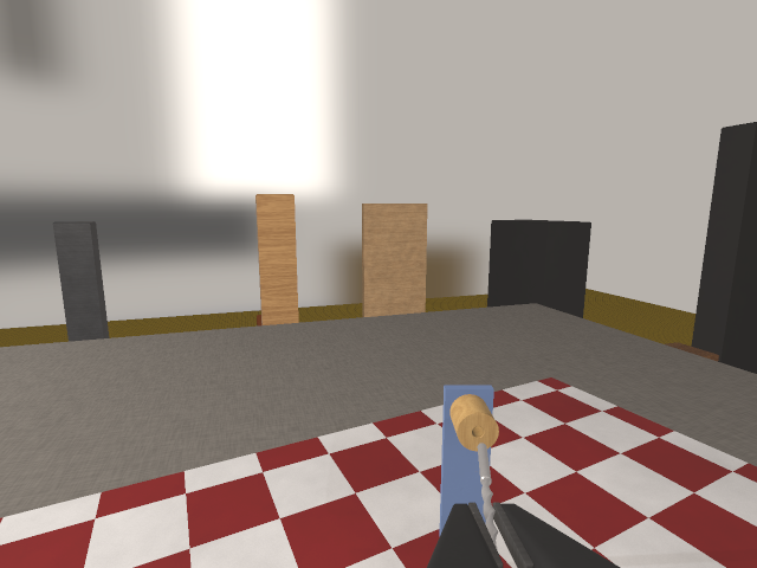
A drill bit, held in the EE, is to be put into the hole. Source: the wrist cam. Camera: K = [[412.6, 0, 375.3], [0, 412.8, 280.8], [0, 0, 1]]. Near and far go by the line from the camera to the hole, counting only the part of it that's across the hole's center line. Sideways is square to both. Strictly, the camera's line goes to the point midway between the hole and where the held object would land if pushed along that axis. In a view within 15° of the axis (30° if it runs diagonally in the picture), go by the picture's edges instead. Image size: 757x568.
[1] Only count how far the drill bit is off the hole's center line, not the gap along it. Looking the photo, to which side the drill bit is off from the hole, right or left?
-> Left
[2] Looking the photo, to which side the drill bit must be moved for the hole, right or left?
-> Right
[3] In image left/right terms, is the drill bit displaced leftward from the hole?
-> Yes
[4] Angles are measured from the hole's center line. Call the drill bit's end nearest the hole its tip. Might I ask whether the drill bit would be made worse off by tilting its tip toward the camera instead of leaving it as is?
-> No
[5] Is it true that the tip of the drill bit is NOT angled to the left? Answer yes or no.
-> yes
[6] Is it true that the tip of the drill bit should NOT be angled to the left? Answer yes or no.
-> no
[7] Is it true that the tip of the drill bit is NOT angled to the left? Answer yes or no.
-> yes
